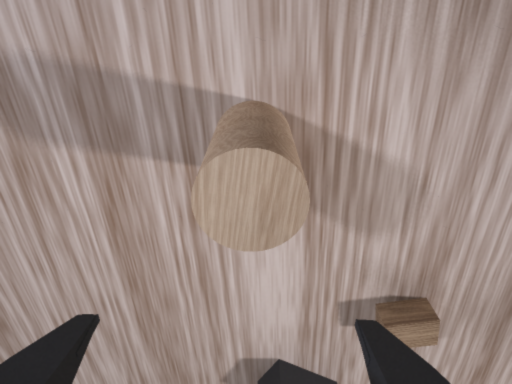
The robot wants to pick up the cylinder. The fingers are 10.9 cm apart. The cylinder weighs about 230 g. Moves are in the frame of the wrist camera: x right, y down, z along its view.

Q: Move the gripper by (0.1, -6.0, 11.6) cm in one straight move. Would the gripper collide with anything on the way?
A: Yes.

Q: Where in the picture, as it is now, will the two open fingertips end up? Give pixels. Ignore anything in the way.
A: (171, 183) and (310, 186)

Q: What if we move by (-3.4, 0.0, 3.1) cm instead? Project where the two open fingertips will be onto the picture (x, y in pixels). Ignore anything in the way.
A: (63, 294) and (272, 298)

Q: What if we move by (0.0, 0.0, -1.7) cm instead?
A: (77, 334) and (368, 340)

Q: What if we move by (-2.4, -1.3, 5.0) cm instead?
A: (99, 261) and (288, 265)
